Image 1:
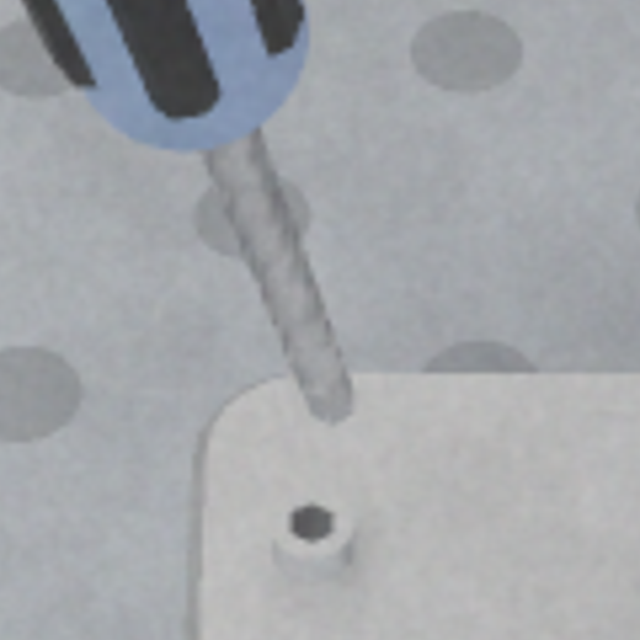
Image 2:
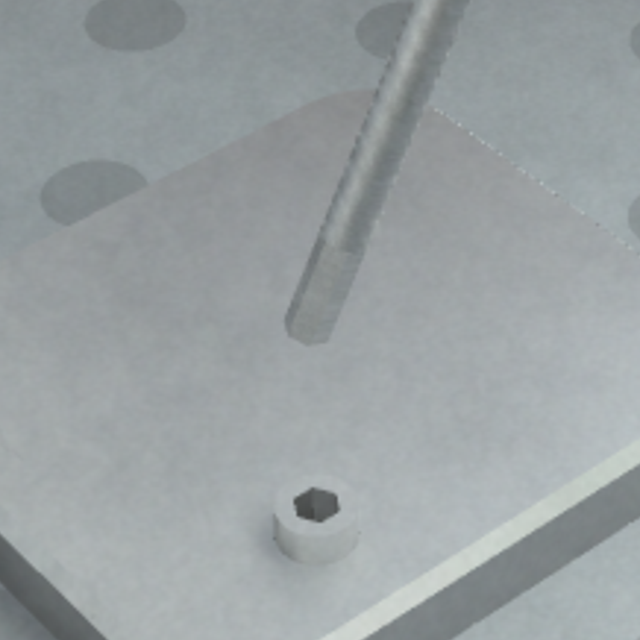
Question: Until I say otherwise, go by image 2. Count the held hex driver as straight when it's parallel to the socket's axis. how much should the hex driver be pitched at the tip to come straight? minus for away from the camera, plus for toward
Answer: -9°
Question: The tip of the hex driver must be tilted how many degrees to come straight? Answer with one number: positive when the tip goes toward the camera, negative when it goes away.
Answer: -9°
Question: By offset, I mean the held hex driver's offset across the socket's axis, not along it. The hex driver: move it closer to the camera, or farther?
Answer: Closer
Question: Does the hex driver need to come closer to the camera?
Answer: Yes.
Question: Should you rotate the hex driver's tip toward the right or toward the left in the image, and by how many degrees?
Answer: Toward the right, 21°
